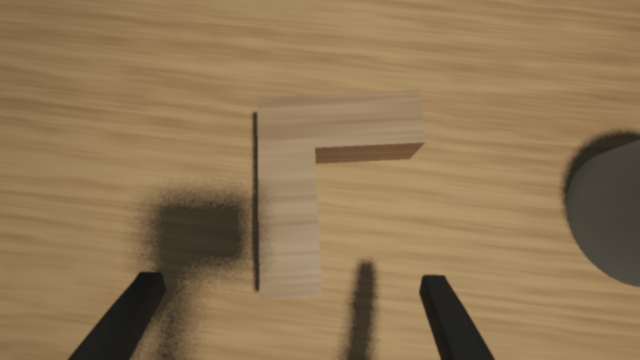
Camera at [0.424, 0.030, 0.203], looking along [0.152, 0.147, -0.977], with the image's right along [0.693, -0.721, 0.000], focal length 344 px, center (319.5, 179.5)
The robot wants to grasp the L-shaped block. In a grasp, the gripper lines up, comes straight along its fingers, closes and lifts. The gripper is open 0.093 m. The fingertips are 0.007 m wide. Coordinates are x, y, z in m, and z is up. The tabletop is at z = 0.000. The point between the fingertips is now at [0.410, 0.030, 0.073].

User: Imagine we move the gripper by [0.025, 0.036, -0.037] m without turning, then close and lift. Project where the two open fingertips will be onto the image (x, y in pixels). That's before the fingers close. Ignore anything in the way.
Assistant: [188, 185] and [375, 187]

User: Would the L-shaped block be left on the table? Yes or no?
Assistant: Yes
